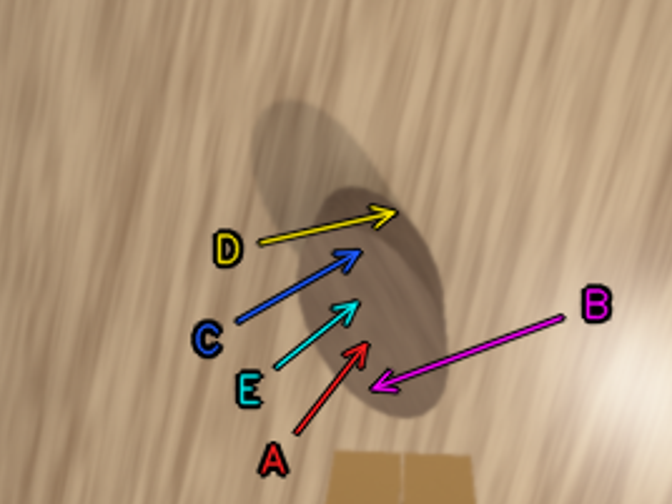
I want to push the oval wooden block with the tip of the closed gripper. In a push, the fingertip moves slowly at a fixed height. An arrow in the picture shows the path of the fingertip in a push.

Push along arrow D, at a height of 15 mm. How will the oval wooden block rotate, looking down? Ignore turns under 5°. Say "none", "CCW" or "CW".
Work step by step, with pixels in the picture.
The push goes from (260, 242) to (393, 212).
In the picture, it goes mostly right.
The center of mass is at (377, 295). Projected to the push's height, it's at (378, 286).
The push's line passes above the center of mass.
Pushing right, above the center of mass, turns it clockwise.
Answer: CW
